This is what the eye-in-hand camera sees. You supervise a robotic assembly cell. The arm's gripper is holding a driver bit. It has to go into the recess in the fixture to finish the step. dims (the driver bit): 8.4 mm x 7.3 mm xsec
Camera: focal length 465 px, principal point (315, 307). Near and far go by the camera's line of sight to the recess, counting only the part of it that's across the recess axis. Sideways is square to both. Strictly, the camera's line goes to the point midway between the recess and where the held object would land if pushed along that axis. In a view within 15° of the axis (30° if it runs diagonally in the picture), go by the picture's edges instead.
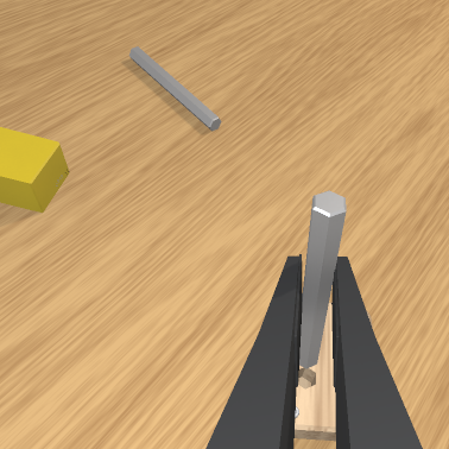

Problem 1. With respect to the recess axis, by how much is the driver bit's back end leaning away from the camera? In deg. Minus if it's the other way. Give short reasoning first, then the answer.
If it were straight, the driver bit would be seen about 27° from end-on
It's seen about 29° from end-on
Its back end leans 29 - 27 = 2° away from the camera, so its tip points toward the camera
Answer: 2
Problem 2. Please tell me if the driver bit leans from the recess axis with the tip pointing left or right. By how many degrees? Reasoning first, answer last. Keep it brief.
Tip at (306, 358)
50 mm back along its center line: (320, 265)
If it were straight, that would be at (339, 276)
The difference has a component of 21.9 px left
At about 3.91 px/mm, that's 21.9 / 3.91 = 5.6 mm
Its back end leans asin(5.6 / 50) = 6° that way, so its tip points right
Answer: right, 6°
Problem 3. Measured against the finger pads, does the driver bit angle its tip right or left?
left
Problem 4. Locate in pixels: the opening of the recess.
(305, 377)
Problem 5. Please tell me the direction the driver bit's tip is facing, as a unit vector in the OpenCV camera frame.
[-0.09, 0.57, 0.82]
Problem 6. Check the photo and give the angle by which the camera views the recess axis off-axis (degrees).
24°
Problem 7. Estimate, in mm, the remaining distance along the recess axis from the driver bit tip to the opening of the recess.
15.1 mm
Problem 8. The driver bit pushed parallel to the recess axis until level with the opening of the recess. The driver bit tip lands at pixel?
(299, 375)
